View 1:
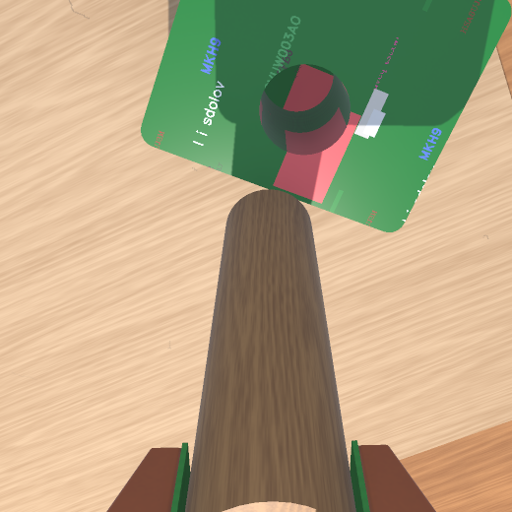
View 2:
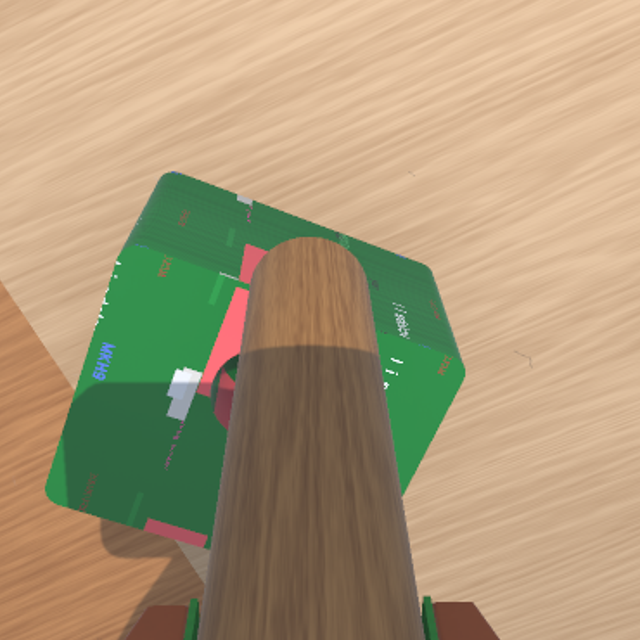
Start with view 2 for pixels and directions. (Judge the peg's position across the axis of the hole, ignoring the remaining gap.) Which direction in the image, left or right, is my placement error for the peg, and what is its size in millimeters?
Right, 8.4 mm
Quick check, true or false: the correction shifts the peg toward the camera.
False
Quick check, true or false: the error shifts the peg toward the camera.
True
